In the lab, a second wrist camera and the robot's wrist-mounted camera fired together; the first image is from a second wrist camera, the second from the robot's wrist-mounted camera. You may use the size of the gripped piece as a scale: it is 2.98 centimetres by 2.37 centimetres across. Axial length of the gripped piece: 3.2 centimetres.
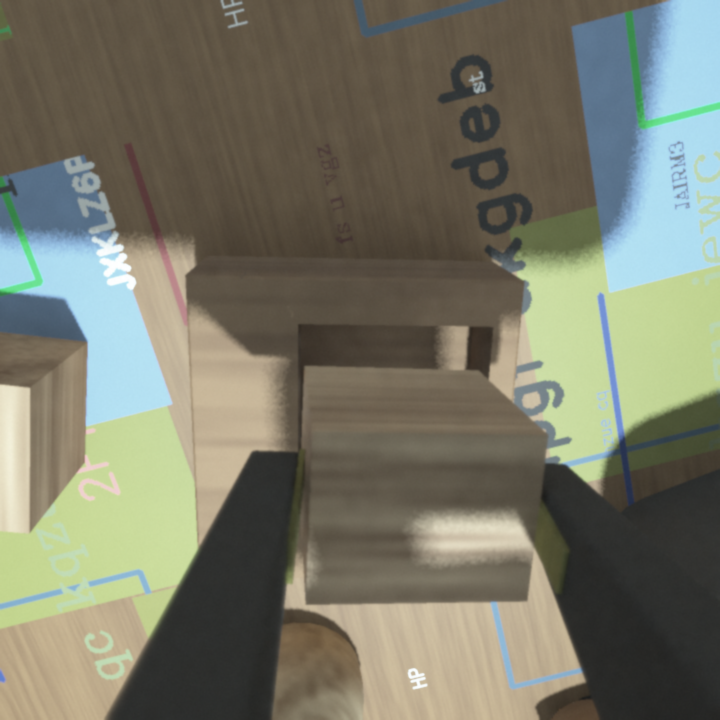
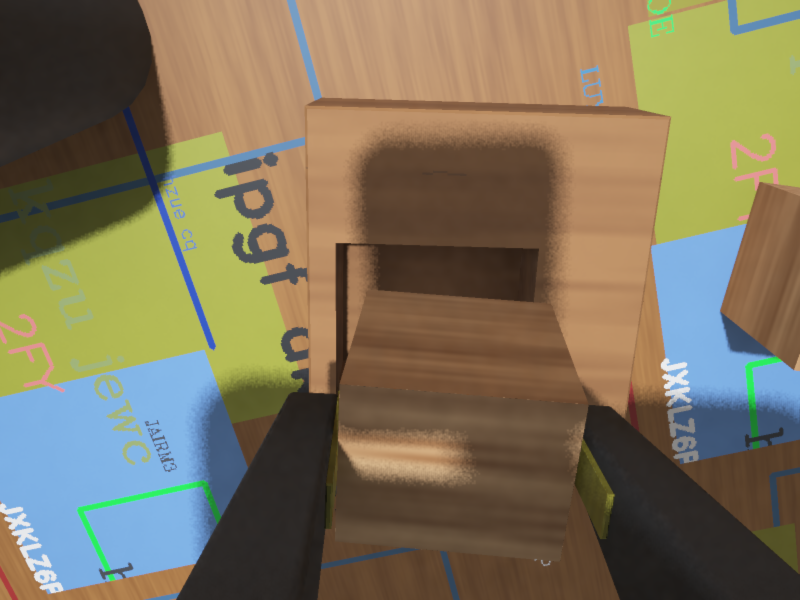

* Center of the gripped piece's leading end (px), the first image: [388, 434]
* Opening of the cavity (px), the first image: [393, 402]
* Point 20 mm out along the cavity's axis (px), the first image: [405, 443]
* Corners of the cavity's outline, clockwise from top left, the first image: [298, 324], [493, 326], [480, 475], [297, 475]
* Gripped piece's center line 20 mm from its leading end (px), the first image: [408, 482]
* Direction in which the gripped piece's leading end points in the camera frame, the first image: [-0.11, -0.24, 0.96]
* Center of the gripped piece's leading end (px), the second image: [452, 361]
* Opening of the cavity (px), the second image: [433, 325]
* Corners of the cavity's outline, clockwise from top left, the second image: [335, 242], [539, 248], [524, 401], [335, 396]
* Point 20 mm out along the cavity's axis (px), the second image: [438, 369]
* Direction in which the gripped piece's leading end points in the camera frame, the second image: [0.06, -0.37, 0.93]
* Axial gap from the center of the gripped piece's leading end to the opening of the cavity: 16.4 mm
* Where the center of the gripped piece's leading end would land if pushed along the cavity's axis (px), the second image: [446, 326]
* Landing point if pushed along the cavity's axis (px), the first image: [380, 402]

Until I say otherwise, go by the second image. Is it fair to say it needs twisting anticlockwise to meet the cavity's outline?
Yes

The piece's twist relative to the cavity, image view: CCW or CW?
CW

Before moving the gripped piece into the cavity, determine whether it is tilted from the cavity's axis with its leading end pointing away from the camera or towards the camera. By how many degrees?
2 degrees towards

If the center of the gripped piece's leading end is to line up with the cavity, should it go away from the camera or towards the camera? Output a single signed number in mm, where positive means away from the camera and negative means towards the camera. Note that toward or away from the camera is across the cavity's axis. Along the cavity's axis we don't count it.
-0.6

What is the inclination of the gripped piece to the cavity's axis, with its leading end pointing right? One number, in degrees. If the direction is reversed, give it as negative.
+4
